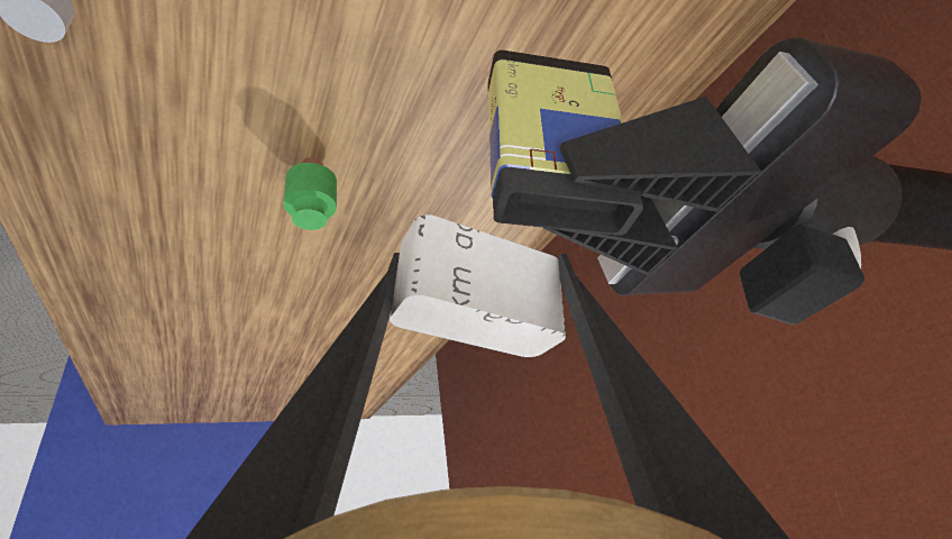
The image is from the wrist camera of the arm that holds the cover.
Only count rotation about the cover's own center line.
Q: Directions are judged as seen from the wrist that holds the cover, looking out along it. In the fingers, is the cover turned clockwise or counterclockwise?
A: Clockwise
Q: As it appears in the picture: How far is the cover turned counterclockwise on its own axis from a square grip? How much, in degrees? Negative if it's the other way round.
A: -26
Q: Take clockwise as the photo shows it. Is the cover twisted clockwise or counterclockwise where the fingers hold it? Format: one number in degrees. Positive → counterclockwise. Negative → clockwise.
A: -26
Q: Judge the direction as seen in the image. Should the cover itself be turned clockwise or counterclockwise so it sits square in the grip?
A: Counterclockwise
